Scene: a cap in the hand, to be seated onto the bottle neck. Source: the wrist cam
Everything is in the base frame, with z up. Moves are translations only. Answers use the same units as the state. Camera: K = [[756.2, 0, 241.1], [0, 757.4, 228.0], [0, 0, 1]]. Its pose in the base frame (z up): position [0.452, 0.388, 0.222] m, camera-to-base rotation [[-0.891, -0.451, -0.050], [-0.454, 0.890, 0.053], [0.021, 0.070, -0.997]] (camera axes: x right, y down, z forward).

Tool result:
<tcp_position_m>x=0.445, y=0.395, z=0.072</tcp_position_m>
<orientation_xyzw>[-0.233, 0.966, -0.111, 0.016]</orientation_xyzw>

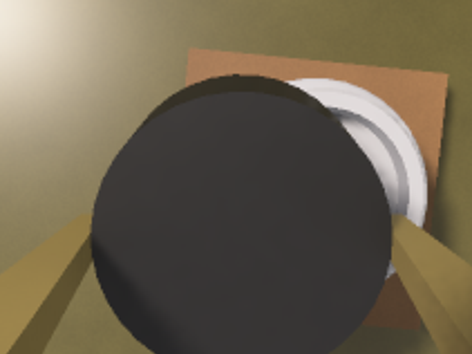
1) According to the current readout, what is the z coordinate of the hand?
0.072 m
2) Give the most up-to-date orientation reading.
[-0.233, 0.966, -0.111, 0.016]
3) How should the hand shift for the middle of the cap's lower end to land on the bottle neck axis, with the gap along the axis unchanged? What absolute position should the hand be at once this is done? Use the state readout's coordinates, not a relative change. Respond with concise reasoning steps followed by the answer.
Now at x=0.445, y=0.395, z=0.072
Move by x=-0.016, y=-0.009, z=0.000
x: 0.445 - 0.016 = 0.429
y: 0.395 - 0.009 = 0.386
z: 0.072 + 0.000 = 0.072
So: x=0.429, y=0.386, z=0.072
